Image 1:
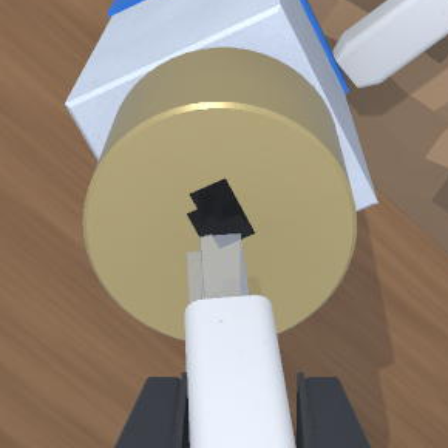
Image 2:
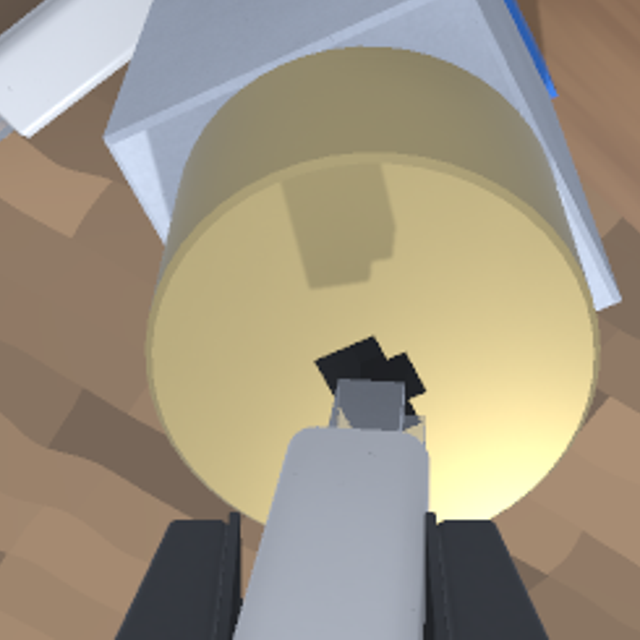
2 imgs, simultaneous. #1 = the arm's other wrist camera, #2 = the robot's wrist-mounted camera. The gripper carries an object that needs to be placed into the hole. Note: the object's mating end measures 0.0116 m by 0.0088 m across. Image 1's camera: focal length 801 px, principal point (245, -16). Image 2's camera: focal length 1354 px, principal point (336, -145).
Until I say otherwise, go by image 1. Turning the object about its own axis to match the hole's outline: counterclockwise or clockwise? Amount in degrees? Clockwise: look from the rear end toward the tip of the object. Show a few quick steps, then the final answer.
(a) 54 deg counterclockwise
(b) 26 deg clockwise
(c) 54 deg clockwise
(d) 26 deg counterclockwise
Across its tip, its midline runs from (194, 262) to (246, 258)
Matched to the hole, that would run from (196, 270) to (244, 249)
So it's rolled about 26° clockwise
So: d
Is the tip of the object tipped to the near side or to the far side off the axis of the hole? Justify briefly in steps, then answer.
Tip at (220, 260)
30 mm back along its center line: (237, 428)
If it were straight, that would be at (213, 396)
The difference has a component of 35.6 px to the far side
At about 6.28 px/mm, that's 35.6 / 6.28 = 5.7 mm
Its rear end leans asin(5.7 / 30) = 11° that way, so its tip points to the near side
So: Near side
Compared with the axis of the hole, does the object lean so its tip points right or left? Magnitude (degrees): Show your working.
Tip at (220, 260)
30 mm back along its center line: (237, 428)
If it were straight, that would be at (213, 396)
The difference has a component of 26.3 px right
At about 7.58 px/mm, that's 26.3 / 7.58 = 3.5 mm
Its rear end leans asin(3.5 / 30) = 7° that way, so its tip points left
So: 7 deg left
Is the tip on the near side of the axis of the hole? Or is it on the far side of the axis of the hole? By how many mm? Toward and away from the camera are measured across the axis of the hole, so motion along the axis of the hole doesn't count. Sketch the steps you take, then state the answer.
Image 1: tip at (220, 260), hole at (222, 213)
Image 2: tip at (371, 435), hole at (368, 392)
Let g be the gap along the axis, d the offset away from image 1's camera, and s the offset to the right in image 1
s ≈ 0.1 mm
In image 1 it looks 7.4 mm out along the axis: 0.51 g + 0.86 d = 7.4
In image 2 it looks 4.1 mm out along the axis: 0.6 g - 0.8 d - 0.07 s = 4.1
Solving: g = 10.2 mm, d = 2.5 mm
So: 2.5 mm to the far side
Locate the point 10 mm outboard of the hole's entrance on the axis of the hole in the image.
(220, 246)
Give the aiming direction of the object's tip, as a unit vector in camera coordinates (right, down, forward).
[-0.11, -0.44, 0.89]
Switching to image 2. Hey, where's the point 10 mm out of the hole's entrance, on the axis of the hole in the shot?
(370, 454)
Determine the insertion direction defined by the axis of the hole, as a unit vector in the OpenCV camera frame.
[0.00, -0.26, 0.97]
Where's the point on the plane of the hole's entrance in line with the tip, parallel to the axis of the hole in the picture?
(368, 371)
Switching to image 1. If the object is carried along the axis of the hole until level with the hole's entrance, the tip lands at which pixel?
(222, 226)
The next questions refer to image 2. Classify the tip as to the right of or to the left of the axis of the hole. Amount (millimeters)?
0.2 mm right
